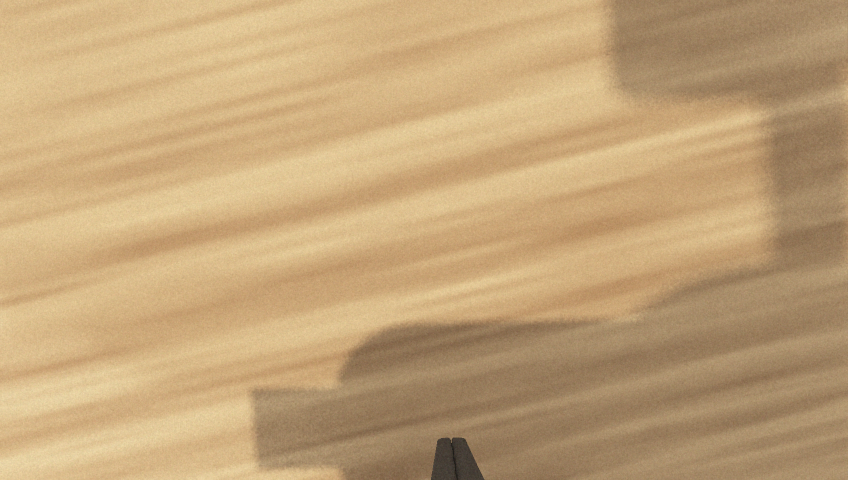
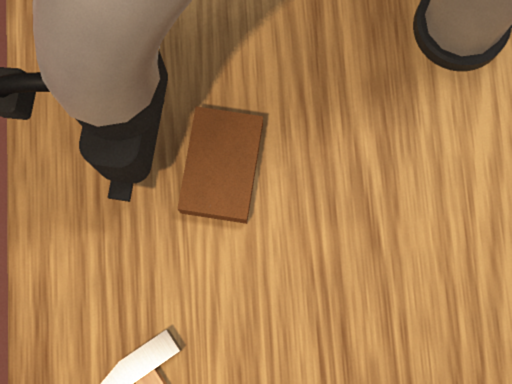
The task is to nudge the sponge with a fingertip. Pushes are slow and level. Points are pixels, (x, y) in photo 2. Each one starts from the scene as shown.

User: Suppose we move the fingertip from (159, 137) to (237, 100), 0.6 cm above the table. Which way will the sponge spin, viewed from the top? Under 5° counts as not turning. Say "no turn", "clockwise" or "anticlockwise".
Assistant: clockwise

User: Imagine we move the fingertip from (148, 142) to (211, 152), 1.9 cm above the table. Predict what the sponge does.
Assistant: It slides, and turns clockwise by about 10° (seen from above).

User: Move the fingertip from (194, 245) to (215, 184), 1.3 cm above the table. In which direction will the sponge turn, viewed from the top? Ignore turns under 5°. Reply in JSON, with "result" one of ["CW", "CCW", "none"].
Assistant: {"result": "none"}

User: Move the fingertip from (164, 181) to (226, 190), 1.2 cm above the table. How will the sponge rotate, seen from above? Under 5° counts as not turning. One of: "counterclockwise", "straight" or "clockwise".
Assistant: counterclockwise

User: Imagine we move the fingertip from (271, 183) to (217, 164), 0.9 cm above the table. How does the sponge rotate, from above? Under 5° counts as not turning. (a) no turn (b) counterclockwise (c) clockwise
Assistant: a

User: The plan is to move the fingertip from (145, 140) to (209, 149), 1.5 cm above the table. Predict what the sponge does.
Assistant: It slides, and turns clockwise by about 10° (seen from above).

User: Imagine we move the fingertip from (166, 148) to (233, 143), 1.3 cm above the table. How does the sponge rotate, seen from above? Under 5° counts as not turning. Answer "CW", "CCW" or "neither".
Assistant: CW

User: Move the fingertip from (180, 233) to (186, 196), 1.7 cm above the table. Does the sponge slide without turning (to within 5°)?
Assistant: No

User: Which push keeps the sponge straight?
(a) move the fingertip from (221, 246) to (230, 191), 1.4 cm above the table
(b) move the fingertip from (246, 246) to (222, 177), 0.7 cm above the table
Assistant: (b)
